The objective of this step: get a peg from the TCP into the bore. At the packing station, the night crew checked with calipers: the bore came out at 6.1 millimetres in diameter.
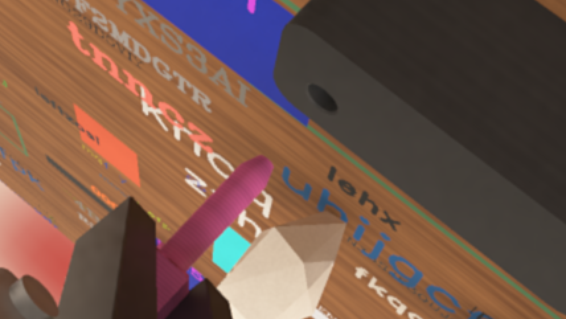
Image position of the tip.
(266, 161)

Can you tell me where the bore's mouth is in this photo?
(321, 99)

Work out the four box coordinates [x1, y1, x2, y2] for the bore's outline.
[306, 85, 336, 113]

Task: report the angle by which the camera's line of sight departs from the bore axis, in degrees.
65°

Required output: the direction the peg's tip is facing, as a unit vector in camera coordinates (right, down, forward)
[0.67, -0.71, 0.22]

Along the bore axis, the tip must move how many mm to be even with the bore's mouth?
14 mm

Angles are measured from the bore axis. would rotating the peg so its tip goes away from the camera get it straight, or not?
yes

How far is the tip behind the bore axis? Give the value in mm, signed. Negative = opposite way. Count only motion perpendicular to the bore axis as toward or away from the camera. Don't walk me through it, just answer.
-1

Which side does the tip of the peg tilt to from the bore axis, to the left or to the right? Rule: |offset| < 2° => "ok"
ok

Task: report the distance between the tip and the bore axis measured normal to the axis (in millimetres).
1 mm
